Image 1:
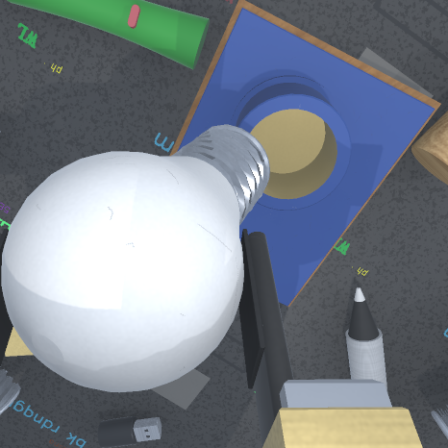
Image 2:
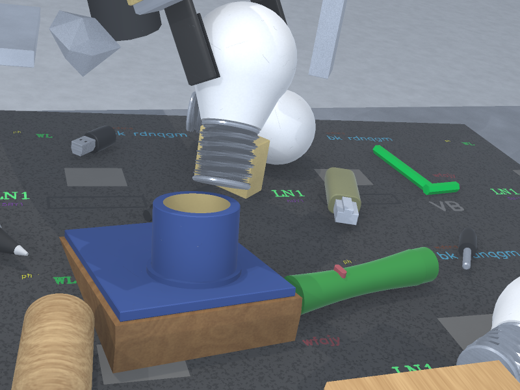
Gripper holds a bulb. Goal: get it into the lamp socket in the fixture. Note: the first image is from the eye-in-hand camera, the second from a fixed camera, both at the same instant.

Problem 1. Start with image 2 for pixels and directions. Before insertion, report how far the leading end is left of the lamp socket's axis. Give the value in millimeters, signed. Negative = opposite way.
-10
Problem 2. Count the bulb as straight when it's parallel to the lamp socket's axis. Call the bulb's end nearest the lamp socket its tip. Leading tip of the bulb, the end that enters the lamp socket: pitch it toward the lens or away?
Away
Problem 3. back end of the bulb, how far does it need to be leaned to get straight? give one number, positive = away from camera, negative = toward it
-18°
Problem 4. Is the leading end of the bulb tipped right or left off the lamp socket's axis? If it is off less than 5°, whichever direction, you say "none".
left
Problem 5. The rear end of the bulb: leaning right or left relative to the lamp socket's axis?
right
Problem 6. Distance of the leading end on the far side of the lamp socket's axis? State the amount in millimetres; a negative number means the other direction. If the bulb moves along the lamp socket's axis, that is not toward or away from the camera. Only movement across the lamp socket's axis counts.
14
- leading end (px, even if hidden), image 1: (230, 165)
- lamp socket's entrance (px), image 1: (289, 156)
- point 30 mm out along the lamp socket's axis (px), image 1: (296, 191)
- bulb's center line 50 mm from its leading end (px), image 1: (141, 255)
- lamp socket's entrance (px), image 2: (196, 202)
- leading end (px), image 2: (221, 184)
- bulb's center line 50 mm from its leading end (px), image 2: (240, 69)
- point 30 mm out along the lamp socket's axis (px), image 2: (199, 130)
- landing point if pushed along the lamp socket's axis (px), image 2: (220, 194)
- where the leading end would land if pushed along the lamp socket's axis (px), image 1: (231, 162)
